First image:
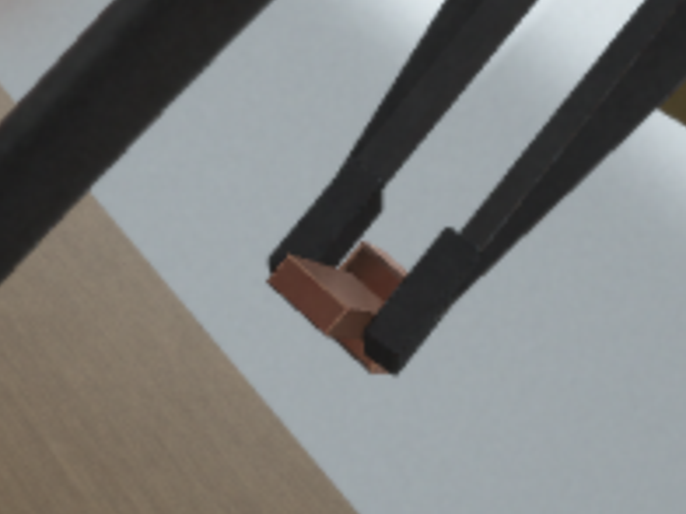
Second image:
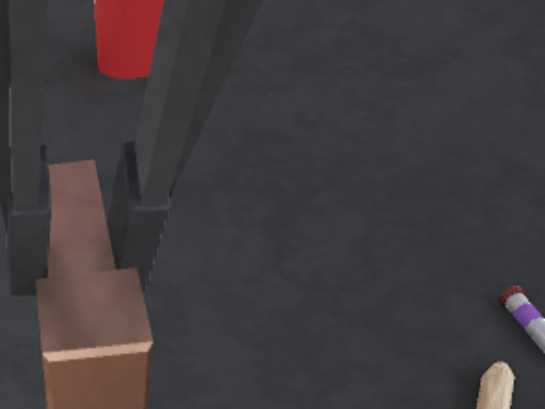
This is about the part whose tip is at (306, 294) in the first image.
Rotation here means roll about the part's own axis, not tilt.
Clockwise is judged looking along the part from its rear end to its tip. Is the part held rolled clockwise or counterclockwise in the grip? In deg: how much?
Counterclockwise, 5°
